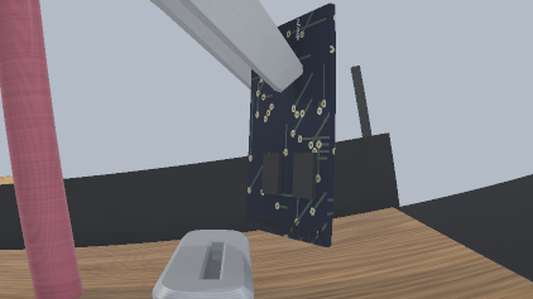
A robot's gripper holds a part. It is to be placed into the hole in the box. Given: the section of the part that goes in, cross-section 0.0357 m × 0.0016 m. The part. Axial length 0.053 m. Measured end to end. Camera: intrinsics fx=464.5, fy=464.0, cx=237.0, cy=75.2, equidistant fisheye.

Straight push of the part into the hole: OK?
Not yet. Tilt the part's tail end 2° to the left and 3° nearer to the camera, pivoting on its leading end. Turn it 27° clockwise, as seen from its tail end. Move the part 16.3 mm to the left and 1.0 mm nearer to the camera. Then guide it straight in.
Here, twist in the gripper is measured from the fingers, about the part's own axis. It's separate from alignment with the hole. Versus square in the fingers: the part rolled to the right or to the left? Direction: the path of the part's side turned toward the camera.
Right
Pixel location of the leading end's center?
x=282, y=235
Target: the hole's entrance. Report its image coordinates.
x=214, y=256
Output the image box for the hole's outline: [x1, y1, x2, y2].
[201, 239, 224, 278]
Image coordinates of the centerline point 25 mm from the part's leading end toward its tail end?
x=286, y=133
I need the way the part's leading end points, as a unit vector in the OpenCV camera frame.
[-0.04, 0.98, -0.19]
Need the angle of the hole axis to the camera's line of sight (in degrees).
76°
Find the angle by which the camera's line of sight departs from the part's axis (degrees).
81°
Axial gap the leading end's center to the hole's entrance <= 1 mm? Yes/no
No
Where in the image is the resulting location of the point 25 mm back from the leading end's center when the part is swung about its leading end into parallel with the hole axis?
x=283, y=133
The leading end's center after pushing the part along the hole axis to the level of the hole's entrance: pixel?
x=282, y=255
